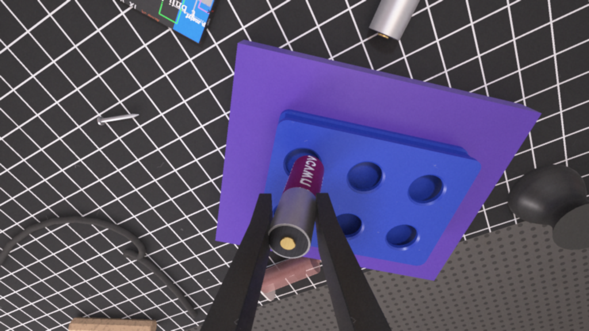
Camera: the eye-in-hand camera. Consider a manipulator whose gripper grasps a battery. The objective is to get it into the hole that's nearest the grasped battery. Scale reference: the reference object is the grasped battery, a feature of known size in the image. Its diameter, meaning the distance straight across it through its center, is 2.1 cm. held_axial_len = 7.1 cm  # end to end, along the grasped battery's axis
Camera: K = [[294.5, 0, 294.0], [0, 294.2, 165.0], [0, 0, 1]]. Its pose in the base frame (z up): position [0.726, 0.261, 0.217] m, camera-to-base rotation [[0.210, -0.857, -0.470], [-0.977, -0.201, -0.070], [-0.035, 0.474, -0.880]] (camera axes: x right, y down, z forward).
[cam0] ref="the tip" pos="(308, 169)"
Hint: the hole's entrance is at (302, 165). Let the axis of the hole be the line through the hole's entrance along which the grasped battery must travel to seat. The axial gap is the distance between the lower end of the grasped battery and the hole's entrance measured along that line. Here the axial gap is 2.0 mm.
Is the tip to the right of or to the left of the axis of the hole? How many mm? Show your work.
Tip at (308, 169), hole at (302, 165)
Gap along the axis ≈ 2.0 mm
Pushed straight in, it lands at (308, 167)
Its miss has a component of 5.9 px to the right
Scale that way ≈ 1.49 px/mm
Offset = 5.9 / 1.49 = 4.0 mm
Answer: right, 4.0 mm

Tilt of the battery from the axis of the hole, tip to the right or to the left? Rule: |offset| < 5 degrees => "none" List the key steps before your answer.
Tip at (308, 169)
50 mm back along its center line: (295, 215)
If it were straight, that would be at (309, 216)
The difference has a component of 13.8 px to the left
At about 1.93 px/mm, that's 13.8 / 1.93 = 7.2 mm
Its back end leans asin(7.2 / 50) = 8° that way, so its tip points to the right
Answer: right

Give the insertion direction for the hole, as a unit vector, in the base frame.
[0.00, 0.00, -1.00]

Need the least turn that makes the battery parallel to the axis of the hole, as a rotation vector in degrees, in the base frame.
[8, 2, 0]

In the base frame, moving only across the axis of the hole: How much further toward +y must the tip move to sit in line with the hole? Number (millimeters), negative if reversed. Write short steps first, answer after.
Move to the right ≈ -4.0 mm, along [0.22, -0.97, 0.00]
Move away from the viewer ≈ -2.1 mm, along [-0.97, -0.22, 0.00]
y: -4.0 × -0.97 + -2.1 × -0.22 = 4.3 mm
Answer: 4.3
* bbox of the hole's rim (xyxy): [285, 149, 320, 180]
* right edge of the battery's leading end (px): (324, 170)
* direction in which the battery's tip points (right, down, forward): [0.18, -0.47, 0.87]
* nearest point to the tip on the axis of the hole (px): (302, 166)
